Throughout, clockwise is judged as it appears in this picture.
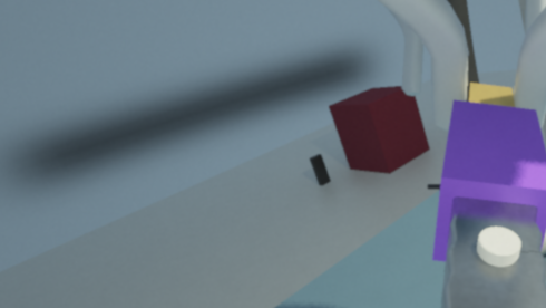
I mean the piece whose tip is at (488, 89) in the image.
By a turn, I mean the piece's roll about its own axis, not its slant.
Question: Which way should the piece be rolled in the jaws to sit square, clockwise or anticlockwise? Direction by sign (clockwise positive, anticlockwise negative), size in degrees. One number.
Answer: -5
